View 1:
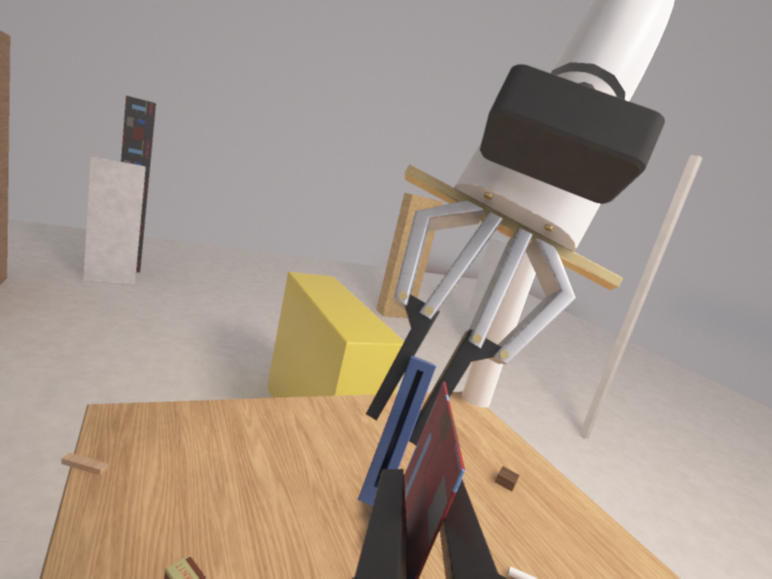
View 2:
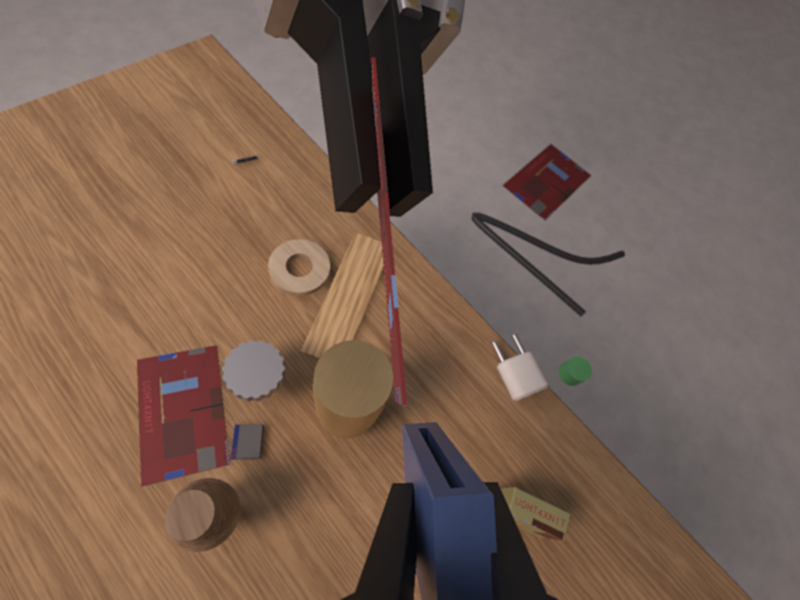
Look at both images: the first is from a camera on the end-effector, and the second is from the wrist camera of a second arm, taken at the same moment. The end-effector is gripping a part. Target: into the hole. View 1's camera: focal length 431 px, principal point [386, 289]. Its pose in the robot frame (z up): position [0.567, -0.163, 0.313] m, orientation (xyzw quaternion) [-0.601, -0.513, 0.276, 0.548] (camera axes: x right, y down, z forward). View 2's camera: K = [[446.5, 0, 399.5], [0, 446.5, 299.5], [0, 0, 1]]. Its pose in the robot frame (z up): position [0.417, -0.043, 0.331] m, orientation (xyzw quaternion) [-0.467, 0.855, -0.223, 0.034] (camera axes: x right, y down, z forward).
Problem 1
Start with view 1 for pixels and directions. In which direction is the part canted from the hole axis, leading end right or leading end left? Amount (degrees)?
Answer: 1° right

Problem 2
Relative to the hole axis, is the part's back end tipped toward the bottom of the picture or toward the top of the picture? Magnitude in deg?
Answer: 9° down

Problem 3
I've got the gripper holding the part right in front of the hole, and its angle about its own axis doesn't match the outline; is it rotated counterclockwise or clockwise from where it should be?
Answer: It's rotated 2° clockwise from where it should be.

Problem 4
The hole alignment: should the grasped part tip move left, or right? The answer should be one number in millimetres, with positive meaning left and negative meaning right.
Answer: 9.5

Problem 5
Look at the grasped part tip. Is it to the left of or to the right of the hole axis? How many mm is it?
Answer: 9.5 mm right

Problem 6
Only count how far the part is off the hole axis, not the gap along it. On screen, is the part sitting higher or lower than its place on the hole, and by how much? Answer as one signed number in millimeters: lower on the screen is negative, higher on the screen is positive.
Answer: -2.0 mm

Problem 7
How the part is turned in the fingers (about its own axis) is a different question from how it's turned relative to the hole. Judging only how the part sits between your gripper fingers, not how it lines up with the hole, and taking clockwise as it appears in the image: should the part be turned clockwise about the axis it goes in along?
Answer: No

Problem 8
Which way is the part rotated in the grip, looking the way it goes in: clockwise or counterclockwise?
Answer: clockwise
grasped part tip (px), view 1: [420, 439]
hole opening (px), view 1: [398, 428]
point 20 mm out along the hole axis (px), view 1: [397, 437]
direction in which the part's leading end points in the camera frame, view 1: [0.08, -0.02, 1.00]
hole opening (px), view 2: [436, 451]
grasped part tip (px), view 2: [400, 403]
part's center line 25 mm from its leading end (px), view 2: [392, 313]
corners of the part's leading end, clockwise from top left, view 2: [395, 401], [398, 401], [407, 406], [403, 406]
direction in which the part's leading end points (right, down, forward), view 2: [0.09, 0.98, -0.20]
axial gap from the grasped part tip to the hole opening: 13.8 mm
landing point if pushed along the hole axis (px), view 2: [402, 455]
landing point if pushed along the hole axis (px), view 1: [419, 433]

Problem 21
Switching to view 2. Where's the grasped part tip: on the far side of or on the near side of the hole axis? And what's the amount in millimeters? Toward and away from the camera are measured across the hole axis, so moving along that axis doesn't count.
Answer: 2.6 mm to the near side

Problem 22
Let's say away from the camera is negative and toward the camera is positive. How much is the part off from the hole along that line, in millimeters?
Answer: +2.6 mm
